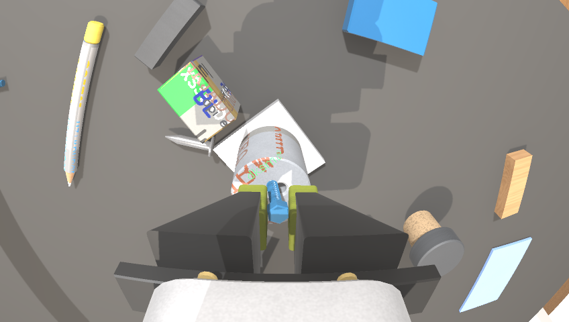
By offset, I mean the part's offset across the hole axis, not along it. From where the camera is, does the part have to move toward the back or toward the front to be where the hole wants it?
back
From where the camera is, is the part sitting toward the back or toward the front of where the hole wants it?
front
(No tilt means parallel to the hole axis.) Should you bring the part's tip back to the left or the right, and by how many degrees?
The right, 5.1°
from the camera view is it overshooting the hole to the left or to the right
to the left
